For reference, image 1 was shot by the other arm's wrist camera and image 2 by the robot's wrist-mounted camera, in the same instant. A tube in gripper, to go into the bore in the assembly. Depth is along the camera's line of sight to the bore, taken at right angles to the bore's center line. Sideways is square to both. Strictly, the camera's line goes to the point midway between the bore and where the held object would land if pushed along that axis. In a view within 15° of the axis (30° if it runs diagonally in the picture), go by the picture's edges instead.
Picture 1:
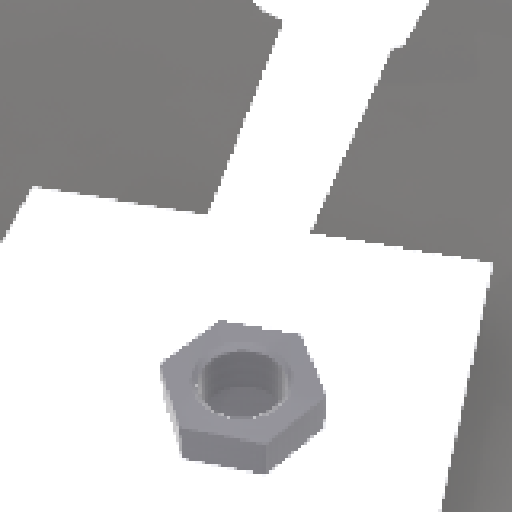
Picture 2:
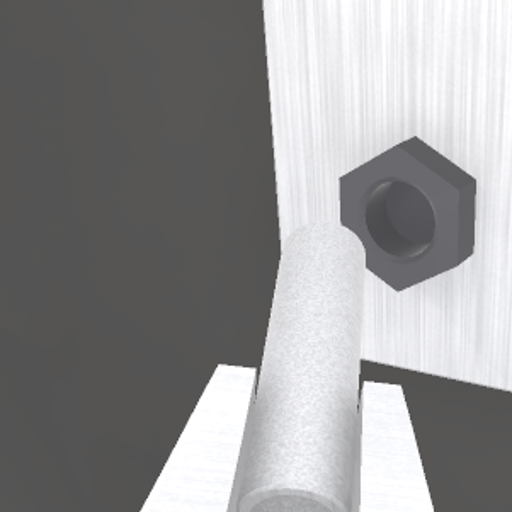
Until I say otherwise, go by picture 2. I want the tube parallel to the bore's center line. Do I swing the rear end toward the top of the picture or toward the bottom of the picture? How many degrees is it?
up, 28.3°
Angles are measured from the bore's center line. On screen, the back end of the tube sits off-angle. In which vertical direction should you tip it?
Up
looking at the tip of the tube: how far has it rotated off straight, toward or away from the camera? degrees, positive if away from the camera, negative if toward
+12.6°
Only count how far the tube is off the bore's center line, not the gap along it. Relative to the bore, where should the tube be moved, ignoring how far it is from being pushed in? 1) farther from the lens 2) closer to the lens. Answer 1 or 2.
2
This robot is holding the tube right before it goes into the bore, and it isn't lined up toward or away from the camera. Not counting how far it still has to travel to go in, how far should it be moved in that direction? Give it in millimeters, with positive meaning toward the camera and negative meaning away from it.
+2 mm
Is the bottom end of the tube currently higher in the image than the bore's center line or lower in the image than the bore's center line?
higher
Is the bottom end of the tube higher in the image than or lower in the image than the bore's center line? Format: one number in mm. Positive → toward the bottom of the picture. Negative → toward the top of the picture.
-2
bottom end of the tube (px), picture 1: [234, 281]
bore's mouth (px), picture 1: [242, 379]
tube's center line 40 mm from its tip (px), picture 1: [328, 58]
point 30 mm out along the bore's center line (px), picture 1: [239, 262]
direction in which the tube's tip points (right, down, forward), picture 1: [-0.38, 0.76, 0.53]
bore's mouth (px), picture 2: [397, 221]
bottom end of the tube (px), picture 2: [323, 256]
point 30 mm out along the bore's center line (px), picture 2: [328, 263]
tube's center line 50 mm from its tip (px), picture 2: [302, 442]
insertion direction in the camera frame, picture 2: [0.52, -0.41, 0.75]
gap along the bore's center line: 28 mm
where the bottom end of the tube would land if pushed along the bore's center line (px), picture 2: [386, 219]
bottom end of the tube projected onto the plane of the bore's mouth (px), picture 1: [237, 388]
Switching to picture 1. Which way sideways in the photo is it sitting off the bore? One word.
left
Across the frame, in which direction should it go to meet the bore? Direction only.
right
